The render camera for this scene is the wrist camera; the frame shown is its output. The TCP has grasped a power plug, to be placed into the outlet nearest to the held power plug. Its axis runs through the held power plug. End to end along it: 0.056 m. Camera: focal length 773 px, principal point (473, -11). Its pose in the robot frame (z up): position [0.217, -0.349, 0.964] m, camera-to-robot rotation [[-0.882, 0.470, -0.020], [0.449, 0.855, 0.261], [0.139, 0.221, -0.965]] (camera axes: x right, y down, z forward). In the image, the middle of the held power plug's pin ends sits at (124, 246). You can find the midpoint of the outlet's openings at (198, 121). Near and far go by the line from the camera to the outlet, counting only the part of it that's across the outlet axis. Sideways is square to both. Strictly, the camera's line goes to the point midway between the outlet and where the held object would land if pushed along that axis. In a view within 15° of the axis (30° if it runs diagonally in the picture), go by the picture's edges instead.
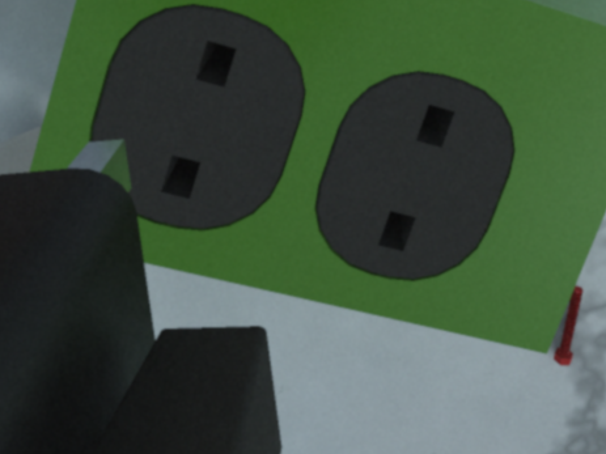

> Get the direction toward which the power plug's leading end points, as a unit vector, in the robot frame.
[0.00, 0.00, -1.00]

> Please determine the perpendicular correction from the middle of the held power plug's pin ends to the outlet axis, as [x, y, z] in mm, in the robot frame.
[-0.1, 1.0, 0.0]

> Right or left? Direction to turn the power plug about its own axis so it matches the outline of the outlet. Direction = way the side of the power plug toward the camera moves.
right

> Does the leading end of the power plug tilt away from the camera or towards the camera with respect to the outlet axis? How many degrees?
0 deg

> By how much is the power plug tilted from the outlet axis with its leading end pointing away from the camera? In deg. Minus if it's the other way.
0
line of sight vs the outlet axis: 25 deg
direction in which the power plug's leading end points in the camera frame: [-0.14, -0.22, 0.97]

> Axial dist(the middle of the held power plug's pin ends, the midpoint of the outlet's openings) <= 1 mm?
no
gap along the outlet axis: 41.6 mm
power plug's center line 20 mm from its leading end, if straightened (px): (63, 357)
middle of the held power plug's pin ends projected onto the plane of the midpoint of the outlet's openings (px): (194, 117)
